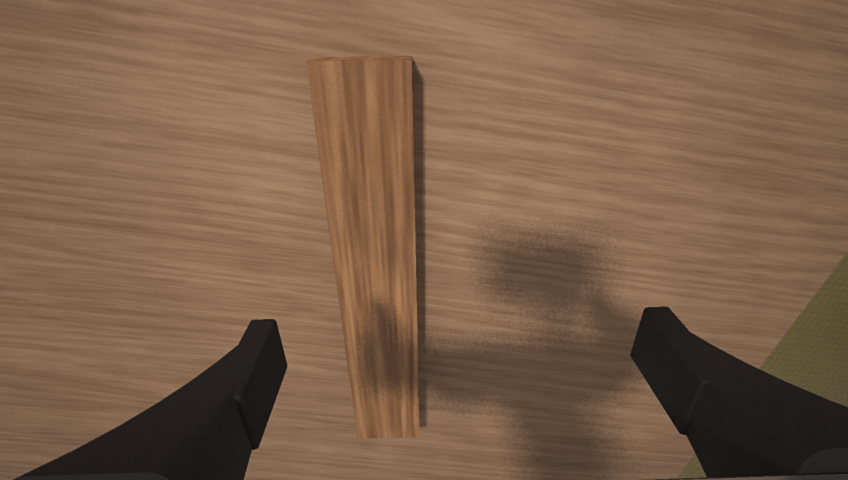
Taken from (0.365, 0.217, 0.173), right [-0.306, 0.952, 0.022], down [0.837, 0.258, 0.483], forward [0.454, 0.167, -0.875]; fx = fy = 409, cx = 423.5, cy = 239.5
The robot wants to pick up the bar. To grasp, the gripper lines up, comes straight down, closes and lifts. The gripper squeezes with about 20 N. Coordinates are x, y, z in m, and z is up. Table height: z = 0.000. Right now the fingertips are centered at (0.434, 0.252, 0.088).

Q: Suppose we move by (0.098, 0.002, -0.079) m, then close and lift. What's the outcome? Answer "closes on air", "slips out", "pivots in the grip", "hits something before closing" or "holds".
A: holds

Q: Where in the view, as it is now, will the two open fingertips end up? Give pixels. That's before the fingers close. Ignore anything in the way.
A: (299, 370) and (474, 365)

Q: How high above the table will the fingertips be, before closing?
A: 0.009 m

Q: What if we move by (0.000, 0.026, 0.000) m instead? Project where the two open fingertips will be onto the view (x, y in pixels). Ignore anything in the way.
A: (376, 363) and (715, 352)

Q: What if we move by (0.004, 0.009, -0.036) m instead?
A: (335, 286) and (604, 278)

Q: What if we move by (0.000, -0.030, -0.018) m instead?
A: (195, 278) and (519, 269)

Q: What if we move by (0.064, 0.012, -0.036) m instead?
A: (312, 399) and (538, 391)

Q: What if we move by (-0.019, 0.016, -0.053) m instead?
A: (373, 215) and (631, 207)

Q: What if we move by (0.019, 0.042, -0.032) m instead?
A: (410, 343) and (664, 335)

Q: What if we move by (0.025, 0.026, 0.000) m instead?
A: (355, 420) and (663, 410)
